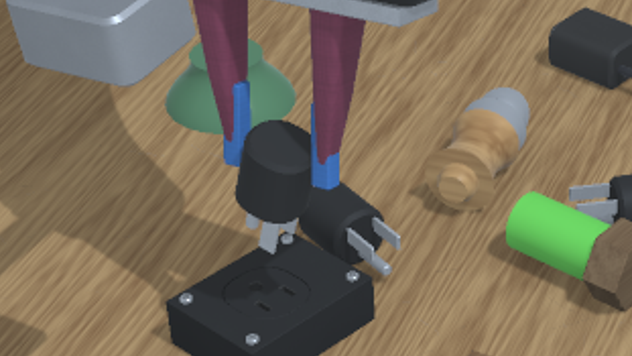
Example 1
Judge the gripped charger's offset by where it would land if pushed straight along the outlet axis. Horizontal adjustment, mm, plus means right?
-1.7 mm

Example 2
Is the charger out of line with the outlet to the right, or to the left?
right

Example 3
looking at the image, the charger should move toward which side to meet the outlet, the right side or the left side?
the left side

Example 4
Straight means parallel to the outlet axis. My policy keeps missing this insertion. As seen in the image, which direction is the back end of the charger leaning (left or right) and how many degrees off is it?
Right, 11 degrees

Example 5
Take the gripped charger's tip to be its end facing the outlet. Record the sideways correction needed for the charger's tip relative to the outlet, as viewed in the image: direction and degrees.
Right, 11°

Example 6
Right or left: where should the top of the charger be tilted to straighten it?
left

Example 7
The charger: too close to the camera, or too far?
Too close

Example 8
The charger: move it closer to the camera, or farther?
Farther

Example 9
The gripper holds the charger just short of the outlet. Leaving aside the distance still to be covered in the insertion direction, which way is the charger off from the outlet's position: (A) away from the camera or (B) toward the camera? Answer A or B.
B

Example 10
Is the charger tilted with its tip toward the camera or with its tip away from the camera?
It's tilted 13° with its tip away from the camera.

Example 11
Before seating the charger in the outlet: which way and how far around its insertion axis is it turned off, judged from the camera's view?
counterclockwise 13°

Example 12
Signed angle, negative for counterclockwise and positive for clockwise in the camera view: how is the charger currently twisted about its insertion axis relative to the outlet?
-13°
